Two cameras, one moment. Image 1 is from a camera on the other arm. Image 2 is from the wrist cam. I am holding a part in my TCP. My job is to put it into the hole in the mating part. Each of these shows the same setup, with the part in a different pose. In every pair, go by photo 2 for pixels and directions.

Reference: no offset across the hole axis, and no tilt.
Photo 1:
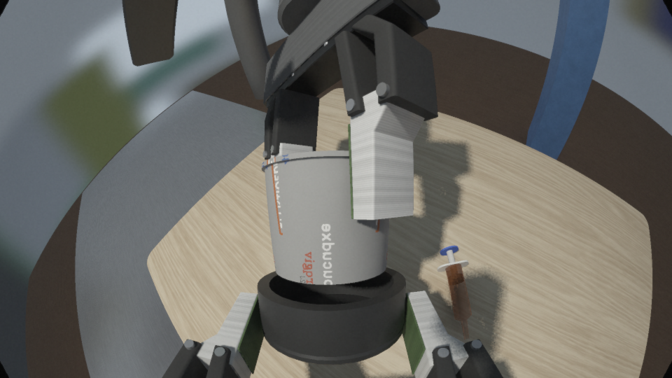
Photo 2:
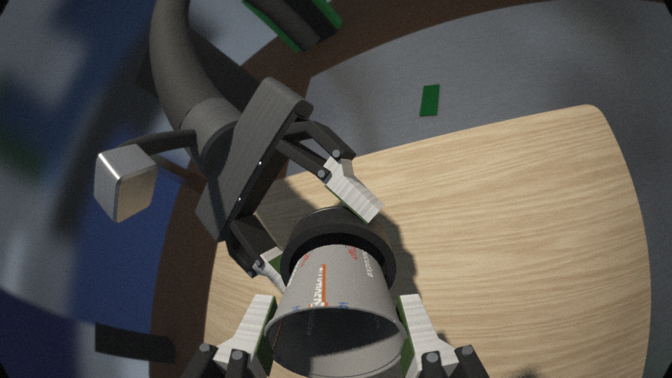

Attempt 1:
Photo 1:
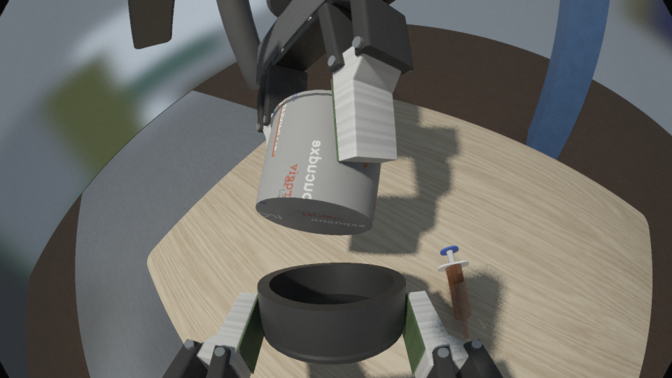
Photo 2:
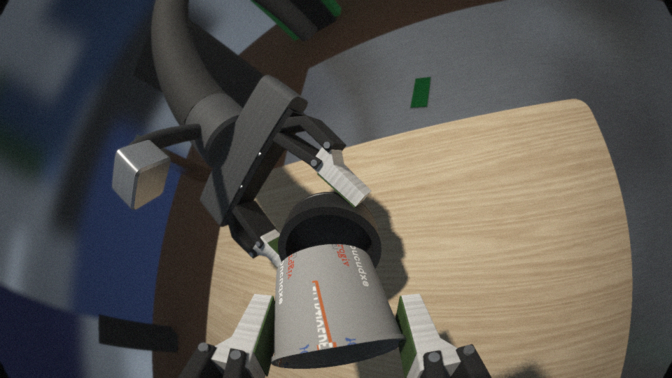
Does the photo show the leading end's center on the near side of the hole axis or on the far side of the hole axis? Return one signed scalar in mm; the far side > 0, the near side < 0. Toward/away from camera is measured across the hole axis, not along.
-9.3
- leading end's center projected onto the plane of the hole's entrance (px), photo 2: (327, 242)
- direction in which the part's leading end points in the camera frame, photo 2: [-0.17, -0.64, 0.75]

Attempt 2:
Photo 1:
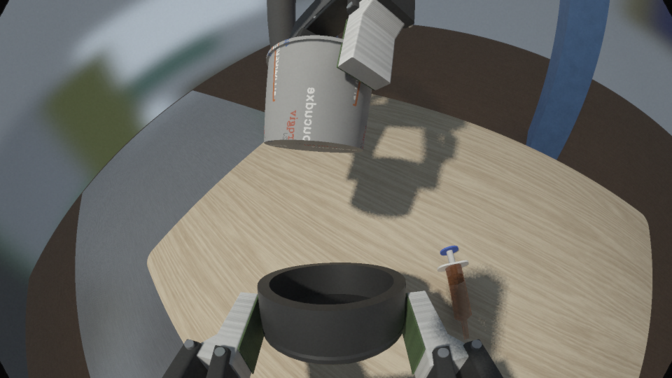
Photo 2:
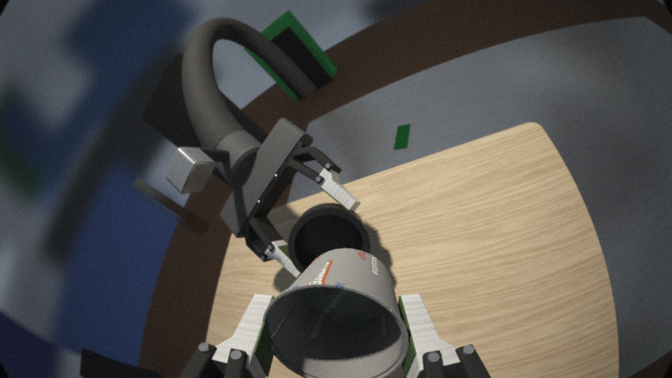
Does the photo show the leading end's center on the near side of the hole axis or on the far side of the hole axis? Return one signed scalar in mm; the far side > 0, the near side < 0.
0.0
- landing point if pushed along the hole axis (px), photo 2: (344, 248)
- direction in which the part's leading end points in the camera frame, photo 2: [0.18, -0.13, 0.98]

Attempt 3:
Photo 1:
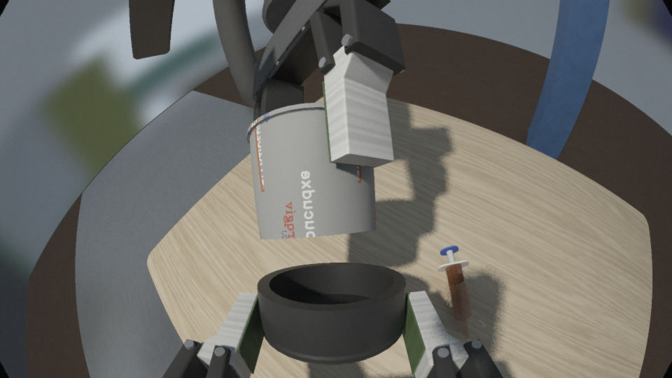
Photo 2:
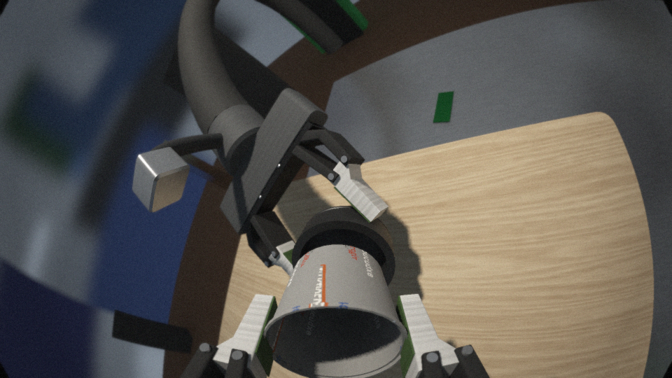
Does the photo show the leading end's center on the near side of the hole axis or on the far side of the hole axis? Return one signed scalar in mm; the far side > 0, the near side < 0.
-6.4
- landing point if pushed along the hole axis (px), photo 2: (342, 260)
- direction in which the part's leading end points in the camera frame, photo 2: [0.03, -0.32, 0.95]
